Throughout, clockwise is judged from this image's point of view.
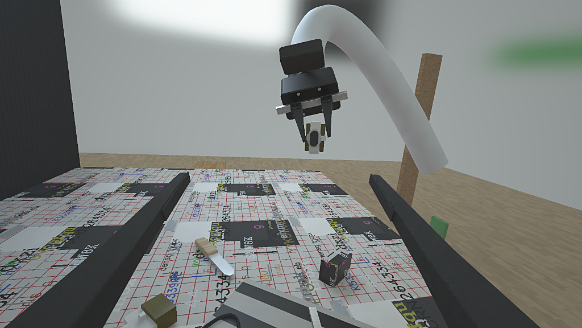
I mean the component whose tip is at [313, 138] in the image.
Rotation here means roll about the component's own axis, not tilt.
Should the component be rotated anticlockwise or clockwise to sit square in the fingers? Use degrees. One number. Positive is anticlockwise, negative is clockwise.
16
